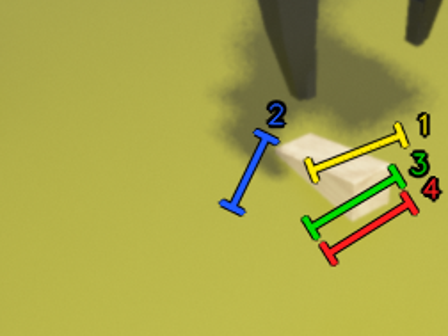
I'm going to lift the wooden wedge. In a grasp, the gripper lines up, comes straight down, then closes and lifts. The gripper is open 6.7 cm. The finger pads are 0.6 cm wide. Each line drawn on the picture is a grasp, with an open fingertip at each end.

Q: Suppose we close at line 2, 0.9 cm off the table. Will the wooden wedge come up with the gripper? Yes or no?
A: No
